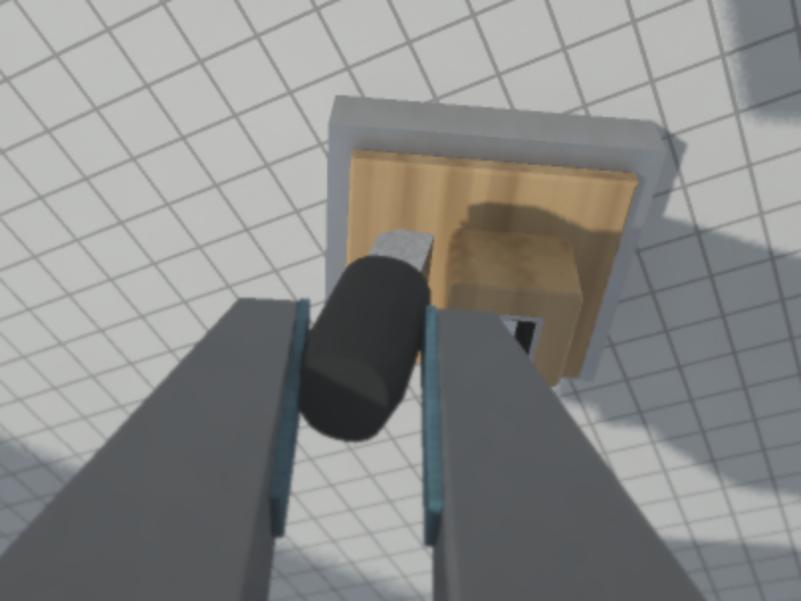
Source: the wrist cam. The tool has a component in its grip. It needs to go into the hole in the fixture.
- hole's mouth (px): [507, 339]
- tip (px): [404, 255]
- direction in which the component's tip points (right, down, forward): [0.23, -0.41, 0.88]
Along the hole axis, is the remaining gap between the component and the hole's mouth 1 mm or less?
no
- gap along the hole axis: 6.2 mm
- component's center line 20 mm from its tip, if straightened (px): [397, 365]
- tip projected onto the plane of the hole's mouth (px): [406, 228]
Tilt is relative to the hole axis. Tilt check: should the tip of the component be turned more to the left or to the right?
left
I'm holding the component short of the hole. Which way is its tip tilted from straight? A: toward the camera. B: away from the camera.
B
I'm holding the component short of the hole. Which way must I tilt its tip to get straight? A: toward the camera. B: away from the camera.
A
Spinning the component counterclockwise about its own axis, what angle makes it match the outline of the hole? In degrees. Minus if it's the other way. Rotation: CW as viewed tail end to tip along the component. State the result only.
0
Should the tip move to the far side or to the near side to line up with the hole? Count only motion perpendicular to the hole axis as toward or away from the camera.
far side
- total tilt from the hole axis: 14°
